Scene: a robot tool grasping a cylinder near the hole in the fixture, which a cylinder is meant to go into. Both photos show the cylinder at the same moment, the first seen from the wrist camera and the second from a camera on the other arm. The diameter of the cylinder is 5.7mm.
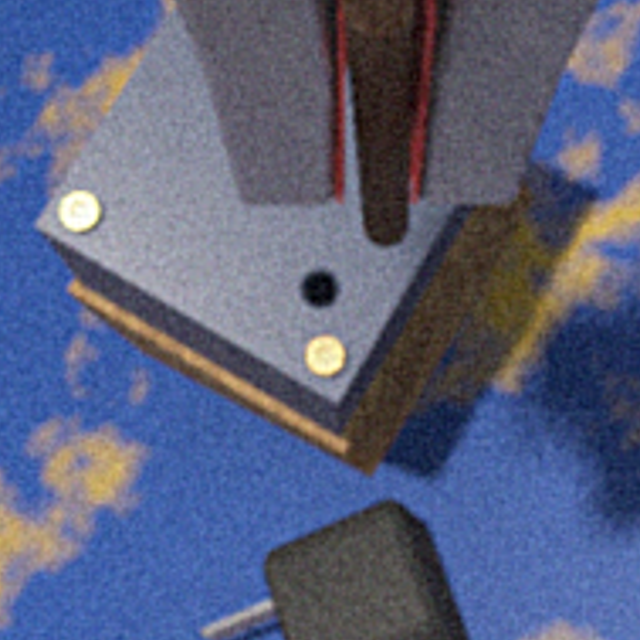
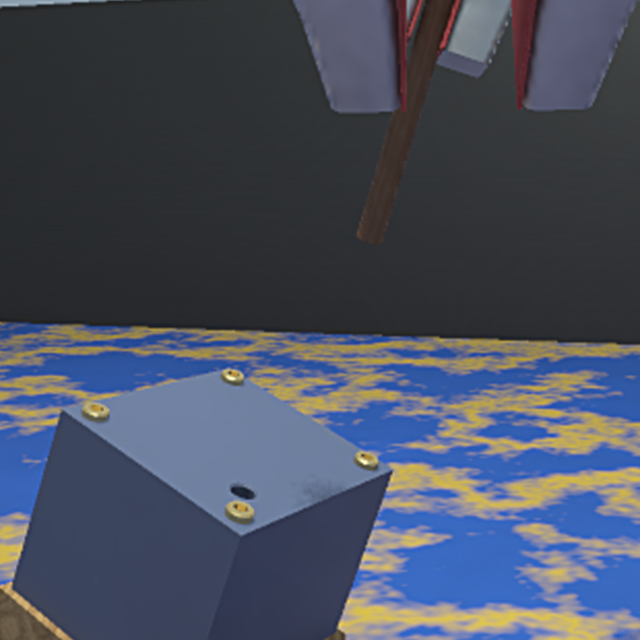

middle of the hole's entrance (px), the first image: [320, 288]
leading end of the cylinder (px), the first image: [385, 225]
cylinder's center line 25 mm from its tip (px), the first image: [383, 169]
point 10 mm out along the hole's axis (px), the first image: [319, 275]
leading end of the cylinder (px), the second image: [369, 239]
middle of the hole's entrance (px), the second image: [243, 490]
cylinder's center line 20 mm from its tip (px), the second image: [395, 150]
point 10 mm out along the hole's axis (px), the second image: [256, 452]
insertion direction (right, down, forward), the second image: [-0.31, 0.93, 0.22]
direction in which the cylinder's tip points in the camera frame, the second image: [-0.28, 0.94, 0.22]
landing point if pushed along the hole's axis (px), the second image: [277, 515]
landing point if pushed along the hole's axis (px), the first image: [375, 324]

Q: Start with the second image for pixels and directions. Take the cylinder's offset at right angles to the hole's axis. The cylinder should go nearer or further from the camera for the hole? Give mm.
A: Further, 5.8 mm.

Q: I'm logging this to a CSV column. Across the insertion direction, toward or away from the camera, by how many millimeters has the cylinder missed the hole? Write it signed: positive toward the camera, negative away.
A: 5.8

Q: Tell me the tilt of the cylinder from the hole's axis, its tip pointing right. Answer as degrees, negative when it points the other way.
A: 2
